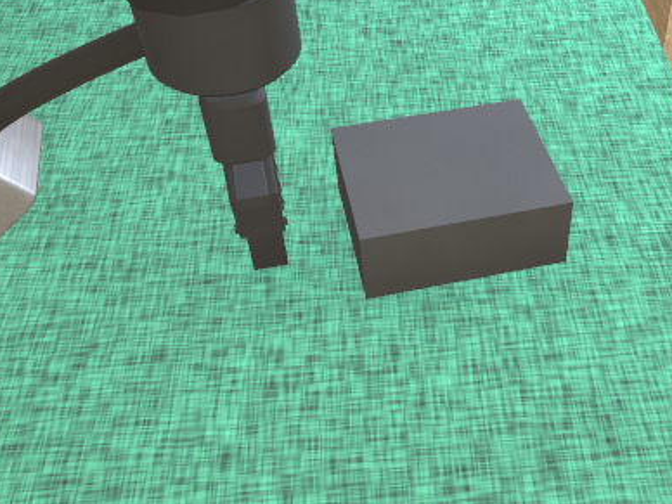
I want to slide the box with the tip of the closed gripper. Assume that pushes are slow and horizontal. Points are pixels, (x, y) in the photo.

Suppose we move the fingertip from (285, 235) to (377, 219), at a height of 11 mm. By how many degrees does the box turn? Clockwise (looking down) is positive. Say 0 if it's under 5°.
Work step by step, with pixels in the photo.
In the photo, it goes mostly right.
The center of mass is at (447, 194). Projected to the push's height, it's at (447, 207).
The push's line passes through the center of mass.
Pushing right, through the center of mass, slides it with almost no turn.
Answer: 0
